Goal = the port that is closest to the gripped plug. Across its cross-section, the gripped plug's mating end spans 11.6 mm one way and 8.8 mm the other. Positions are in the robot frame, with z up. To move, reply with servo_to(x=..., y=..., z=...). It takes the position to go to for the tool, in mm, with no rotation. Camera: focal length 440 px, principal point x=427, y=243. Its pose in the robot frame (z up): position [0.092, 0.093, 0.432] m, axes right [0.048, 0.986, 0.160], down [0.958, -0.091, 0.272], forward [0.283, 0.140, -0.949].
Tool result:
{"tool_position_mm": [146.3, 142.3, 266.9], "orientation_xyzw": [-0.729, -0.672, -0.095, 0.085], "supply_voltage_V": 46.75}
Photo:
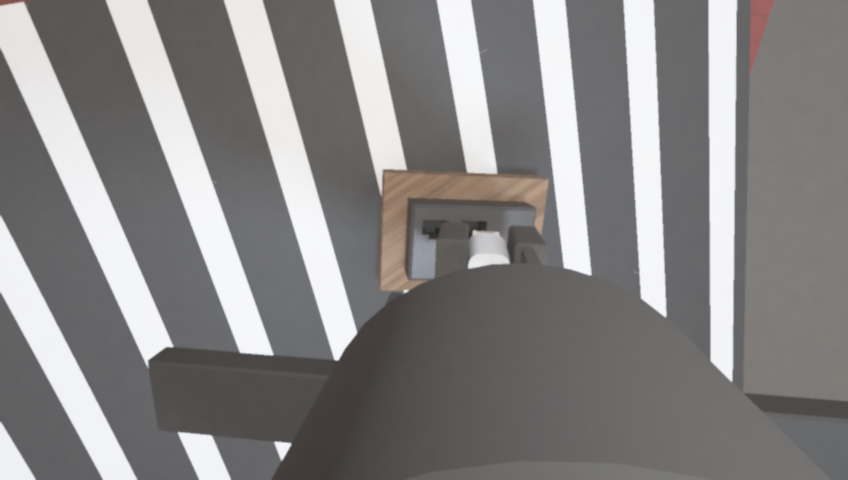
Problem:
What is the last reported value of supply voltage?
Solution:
46.75 V
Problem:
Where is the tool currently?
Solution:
[146.3, 142.3, 266.9]
